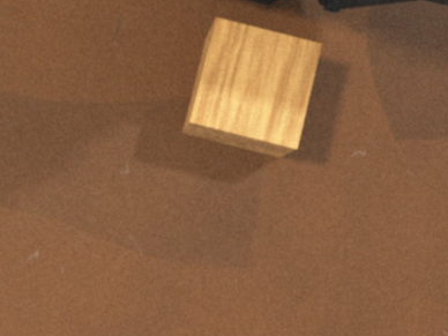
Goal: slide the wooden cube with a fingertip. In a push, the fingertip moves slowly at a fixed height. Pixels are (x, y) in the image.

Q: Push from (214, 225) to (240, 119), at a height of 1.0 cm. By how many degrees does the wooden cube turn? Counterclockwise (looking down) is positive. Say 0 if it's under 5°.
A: 0
